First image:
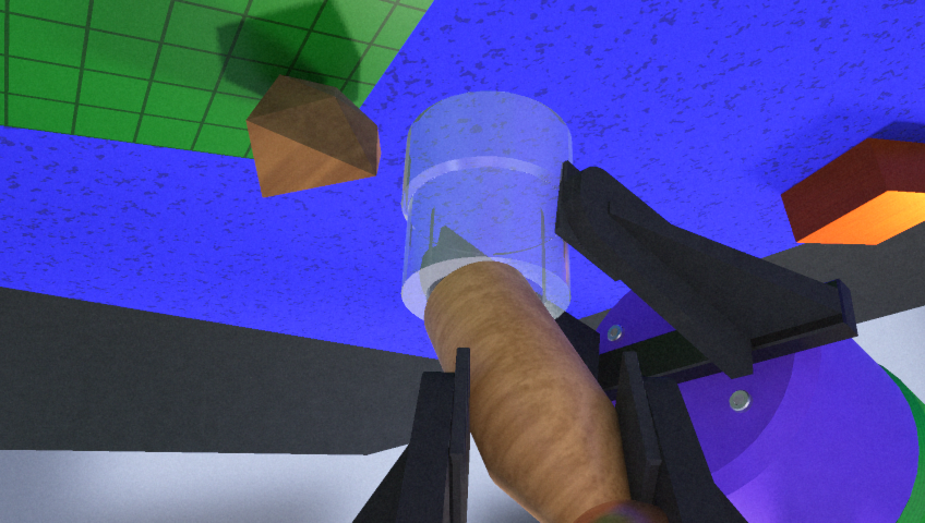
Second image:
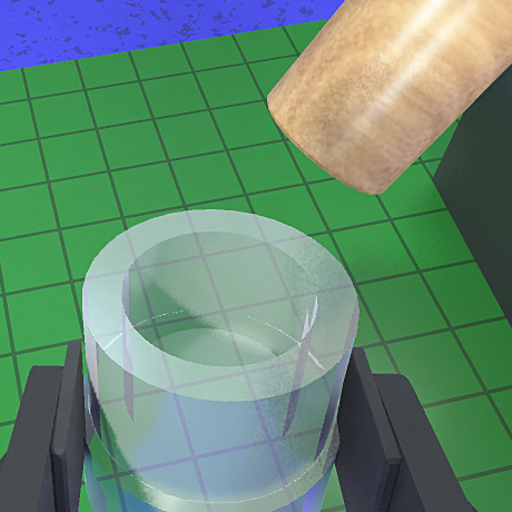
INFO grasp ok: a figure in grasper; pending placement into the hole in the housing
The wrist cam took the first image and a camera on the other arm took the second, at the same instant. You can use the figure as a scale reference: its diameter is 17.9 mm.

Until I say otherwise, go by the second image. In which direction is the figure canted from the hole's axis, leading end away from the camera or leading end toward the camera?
toward

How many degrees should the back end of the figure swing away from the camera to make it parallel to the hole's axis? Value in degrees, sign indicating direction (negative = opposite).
-13

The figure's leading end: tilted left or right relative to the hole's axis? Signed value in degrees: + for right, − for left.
-32

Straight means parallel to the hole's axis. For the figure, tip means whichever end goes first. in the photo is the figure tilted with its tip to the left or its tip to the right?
left

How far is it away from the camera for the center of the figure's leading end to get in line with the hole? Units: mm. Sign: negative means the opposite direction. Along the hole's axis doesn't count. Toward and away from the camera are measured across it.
-16.3

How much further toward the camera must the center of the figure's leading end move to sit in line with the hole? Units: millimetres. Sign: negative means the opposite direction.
16.3
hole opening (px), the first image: (485, 299)
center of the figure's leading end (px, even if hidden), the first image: (477, 307)
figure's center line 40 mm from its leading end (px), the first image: (583, 497)
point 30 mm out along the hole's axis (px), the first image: (482, 458)
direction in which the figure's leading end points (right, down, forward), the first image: [-0.29, -0.50, 0.82]
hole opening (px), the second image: (218, 292)
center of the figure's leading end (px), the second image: (323, 144)
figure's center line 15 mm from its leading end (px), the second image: (416, 42)
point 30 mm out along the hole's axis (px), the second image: (239, 52)
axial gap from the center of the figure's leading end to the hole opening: 11.2 mm
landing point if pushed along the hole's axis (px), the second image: (310, 218)
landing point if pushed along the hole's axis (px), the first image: (479, 247)
